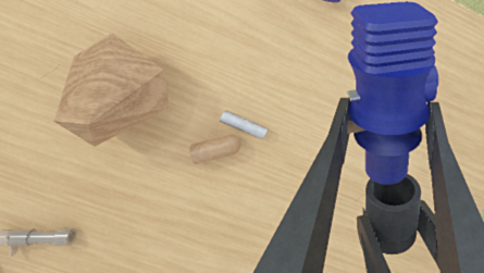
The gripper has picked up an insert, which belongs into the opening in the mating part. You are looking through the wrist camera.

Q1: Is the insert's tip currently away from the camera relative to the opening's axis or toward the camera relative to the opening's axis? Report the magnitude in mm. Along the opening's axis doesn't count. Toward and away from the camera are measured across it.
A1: toward, 1.7 mm
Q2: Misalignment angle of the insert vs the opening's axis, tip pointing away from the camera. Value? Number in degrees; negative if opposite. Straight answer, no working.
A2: 0
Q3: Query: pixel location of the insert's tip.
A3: (386, 169)
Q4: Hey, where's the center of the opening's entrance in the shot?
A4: (393, 188)
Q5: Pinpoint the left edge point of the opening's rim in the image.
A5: (371, 187)
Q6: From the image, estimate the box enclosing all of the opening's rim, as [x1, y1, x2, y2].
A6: [371, 173, 415, 205]
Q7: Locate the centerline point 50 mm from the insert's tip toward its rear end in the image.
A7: (391, 67)
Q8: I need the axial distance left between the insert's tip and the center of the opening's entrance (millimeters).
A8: 13.0 mm
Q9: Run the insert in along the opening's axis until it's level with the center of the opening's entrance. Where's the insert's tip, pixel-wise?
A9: (385, 190)
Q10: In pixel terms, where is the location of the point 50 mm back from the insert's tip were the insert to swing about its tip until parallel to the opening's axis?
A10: (391, 67)
